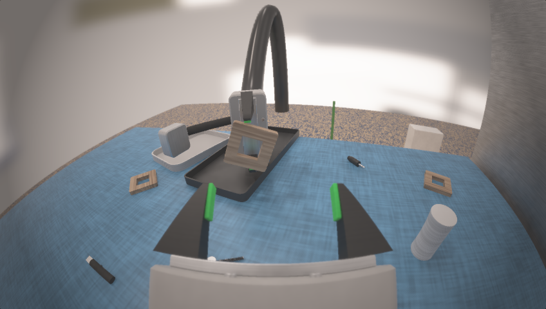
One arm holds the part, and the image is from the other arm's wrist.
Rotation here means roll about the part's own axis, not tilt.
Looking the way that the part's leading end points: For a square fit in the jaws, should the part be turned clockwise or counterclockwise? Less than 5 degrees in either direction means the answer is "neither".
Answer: Clockwise

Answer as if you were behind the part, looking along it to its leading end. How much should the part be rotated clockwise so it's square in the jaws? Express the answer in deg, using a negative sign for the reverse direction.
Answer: 21
